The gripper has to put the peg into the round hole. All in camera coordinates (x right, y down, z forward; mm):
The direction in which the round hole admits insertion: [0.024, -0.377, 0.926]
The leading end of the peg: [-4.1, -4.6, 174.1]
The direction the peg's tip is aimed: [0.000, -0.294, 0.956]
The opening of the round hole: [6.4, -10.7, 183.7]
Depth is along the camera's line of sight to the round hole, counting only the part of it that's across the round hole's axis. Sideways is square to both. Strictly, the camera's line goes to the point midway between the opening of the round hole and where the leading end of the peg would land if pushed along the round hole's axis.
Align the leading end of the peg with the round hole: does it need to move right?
Yes

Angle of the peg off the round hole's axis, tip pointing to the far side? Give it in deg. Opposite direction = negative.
5

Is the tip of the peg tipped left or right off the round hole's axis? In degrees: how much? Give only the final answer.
Left, 1 degree

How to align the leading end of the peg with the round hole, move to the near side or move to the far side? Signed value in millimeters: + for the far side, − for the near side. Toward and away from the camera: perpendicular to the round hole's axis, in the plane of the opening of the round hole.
-2.5
